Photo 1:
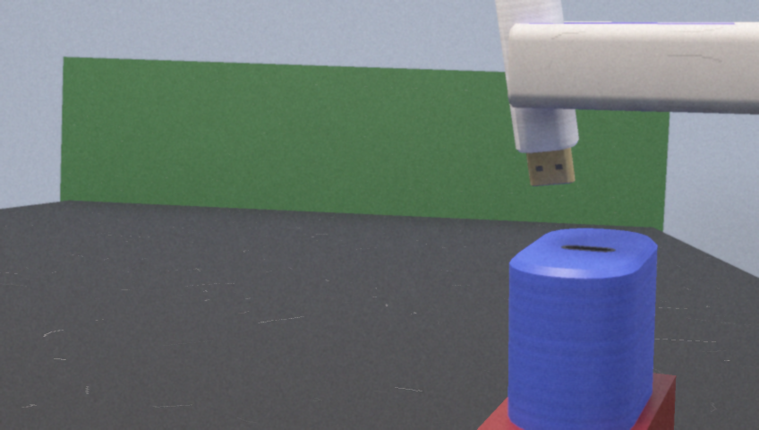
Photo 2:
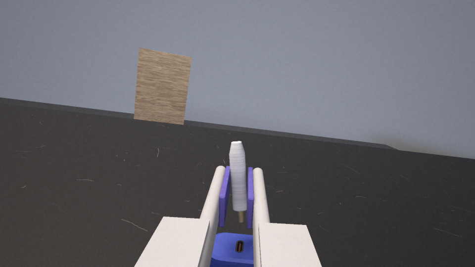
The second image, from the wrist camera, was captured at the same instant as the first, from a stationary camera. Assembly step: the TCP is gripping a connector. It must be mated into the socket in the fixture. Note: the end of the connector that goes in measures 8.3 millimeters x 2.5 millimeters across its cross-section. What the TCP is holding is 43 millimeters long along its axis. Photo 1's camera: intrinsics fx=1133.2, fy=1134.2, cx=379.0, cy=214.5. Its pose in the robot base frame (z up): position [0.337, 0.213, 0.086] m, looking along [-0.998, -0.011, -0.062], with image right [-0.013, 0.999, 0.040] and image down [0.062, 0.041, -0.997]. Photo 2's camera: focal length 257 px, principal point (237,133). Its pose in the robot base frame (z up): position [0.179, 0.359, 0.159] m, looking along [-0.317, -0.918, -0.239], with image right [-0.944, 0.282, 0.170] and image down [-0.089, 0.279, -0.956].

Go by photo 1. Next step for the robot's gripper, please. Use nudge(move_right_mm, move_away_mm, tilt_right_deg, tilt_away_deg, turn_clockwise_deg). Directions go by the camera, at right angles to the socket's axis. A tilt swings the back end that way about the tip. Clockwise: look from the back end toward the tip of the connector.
nudge(6.6, -1.3, 8, 5, 3)
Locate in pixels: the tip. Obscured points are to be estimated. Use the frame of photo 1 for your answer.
(552,183)
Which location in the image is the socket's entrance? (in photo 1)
(588,248)
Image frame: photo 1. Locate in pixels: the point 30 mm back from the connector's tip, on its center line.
(530,21)
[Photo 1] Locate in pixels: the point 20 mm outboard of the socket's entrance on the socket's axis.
(590,140)
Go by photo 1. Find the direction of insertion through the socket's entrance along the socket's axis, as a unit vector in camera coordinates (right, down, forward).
[0.01, 0.98, 0.18]
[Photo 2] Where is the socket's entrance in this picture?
(239,246)
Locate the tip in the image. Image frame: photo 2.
(241,219)
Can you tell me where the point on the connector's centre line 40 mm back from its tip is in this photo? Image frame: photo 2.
(236,148)
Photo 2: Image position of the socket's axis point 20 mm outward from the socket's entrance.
(241,212)
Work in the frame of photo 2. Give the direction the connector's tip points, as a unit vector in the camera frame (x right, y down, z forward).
[0.06, 0.99, 0.10]
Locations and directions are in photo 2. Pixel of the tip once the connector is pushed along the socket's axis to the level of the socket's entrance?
(240,238)
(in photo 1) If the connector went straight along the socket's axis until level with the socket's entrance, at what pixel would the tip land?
(551,246)
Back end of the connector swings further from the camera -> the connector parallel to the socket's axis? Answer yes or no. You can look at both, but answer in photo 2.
no
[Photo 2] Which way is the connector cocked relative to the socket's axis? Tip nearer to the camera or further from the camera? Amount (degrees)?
nearer, 7°
